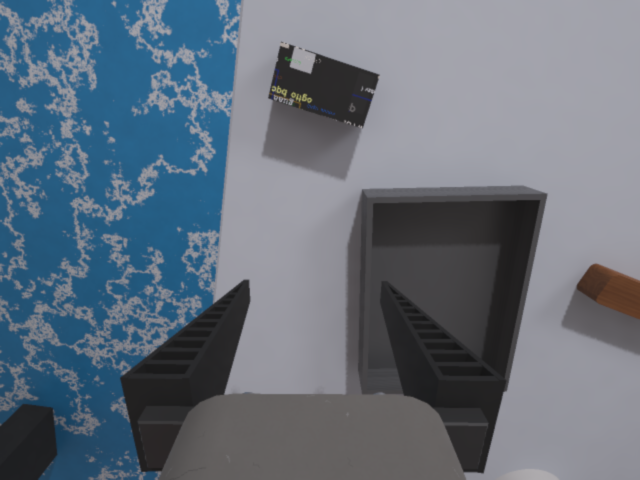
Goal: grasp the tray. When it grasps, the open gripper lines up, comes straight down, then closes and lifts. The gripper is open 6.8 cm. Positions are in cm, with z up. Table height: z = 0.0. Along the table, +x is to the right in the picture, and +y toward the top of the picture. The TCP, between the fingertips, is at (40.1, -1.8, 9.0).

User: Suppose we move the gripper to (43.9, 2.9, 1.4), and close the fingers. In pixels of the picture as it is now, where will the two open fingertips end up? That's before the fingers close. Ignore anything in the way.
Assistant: (320, 175) and (420, 177)

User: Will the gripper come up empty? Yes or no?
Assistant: Yes
